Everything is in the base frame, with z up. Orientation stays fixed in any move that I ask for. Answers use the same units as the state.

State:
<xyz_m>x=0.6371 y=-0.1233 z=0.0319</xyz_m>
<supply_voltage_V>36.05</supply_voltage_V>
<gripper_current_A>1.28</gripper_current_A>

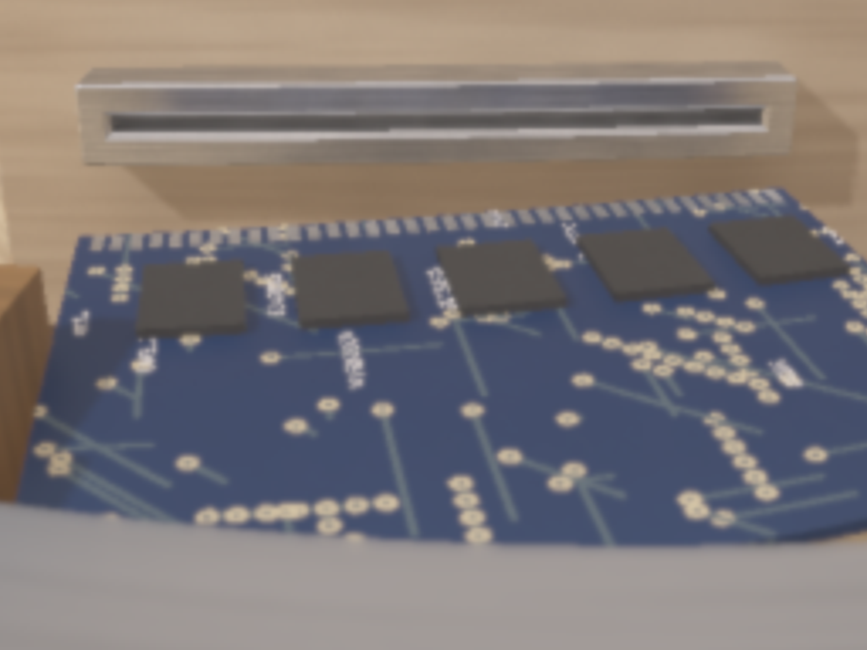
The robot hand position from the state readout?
x=0.6371 y=-0.1233 z=0.0319

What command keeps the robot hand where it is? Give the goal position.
x=0.6371 y=-0.1233 z=0.0319
